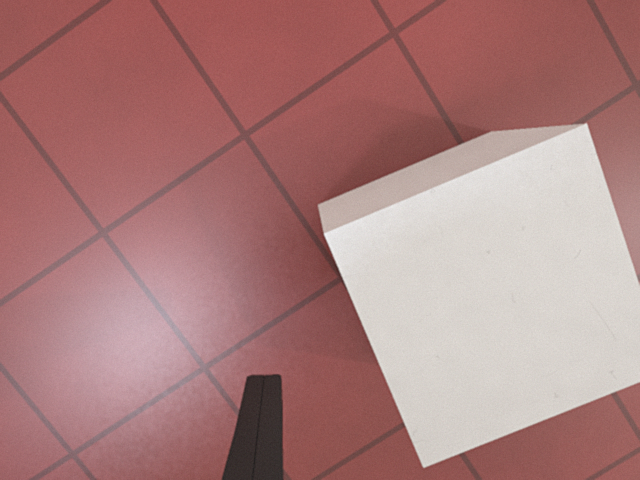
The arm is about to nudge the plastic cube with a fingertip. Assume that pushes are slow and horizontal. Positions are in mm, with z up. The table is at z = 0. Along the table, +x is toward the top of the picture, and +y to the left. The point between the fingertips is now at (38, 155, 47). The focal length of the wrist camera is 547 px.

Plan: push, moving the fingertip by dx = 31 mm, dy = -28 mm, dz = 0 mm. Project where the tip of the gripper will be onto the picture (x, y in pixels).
(391, 250)

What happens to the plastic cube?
It slides, and turns clockwise by about 20° (seen from above).
